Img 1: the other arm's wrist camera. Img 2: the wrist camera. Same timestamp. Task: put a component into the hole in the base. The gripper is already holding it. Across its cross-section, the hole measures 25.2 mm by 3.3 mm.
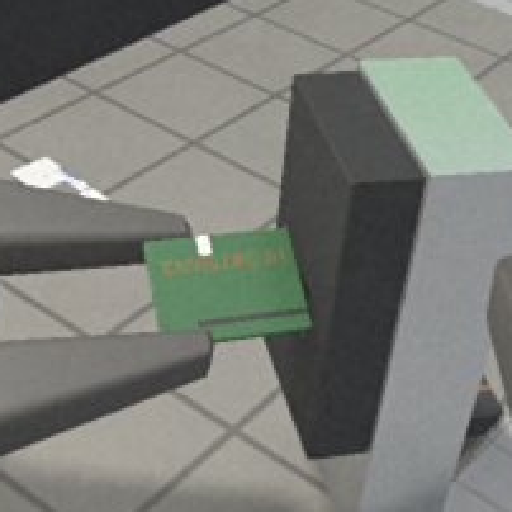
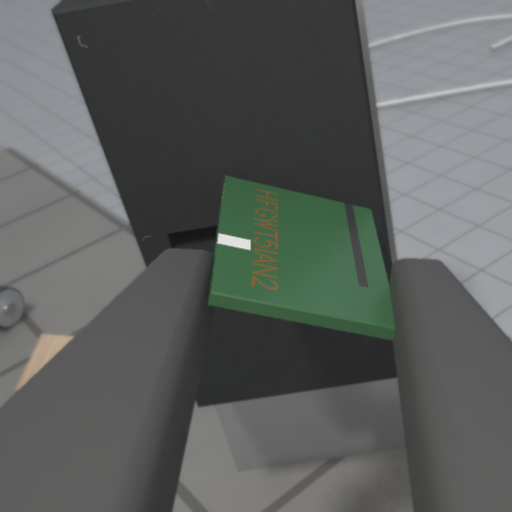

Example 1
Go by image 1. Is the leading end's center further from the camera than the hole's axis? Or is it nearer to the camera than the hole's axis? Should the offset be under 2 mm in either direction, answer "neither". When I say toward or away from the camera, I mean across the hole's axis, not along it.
Nearer
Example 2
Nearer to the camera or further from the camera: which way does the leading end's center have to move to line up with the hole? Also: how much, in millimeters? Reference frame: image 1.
Further, 12.0 mm
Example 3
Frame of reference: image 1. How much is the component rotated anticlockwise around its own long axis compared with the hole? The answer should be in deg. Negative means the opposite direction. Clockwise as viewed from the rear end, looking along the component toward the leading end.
-26
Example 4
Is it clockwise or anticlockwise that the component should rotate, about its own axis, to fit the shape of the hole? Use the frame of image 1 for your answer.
Anticlockwise
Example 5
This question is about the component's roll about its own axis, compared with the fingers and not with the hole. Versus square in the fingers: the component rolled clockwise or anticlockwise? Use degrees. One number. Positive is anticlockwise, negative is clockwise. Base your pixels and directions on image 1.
-13
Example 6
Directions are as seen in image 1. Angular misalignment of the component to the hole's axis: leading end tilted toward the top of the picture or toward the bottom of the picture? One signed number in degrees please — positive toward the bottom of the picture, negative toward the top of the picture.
-1
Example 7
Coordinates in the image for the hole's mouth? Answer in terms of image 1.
(296, 266)
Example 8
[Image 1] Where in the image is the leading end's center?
(298, 278)
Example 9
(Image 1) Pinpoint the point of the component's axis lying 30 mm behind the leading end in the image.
(162, 294)
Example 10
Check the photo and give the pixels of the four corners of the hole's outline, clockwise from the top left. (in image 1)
(282, 228), (311, 296), (310, 308), (281, 239)
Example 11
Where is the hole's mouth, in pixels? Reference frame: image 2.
(242, 230)
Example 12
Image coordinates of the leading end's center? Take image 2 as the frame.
(298, 197)
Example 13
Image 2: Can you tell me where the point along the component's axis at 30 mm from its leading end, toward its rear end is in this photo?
(305, 308)
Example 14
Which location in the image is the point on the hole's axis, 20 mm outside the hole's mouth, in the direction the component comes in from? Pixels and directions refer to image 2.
(232, 298)
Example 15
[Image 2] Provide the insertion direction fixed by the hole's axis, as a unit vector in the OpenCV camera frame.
[-0.04, -0.55, 0.83]
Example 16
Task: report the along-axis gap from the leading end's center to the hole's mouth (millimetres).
3.0 mm
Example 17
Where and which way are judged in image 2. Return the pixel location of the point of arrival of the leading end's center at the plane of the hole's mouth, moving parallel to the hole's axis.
(298, 189)
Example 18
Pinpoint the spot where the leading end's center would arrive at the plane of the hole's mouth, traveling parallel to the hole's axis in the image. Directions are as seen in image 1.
(311, 276)
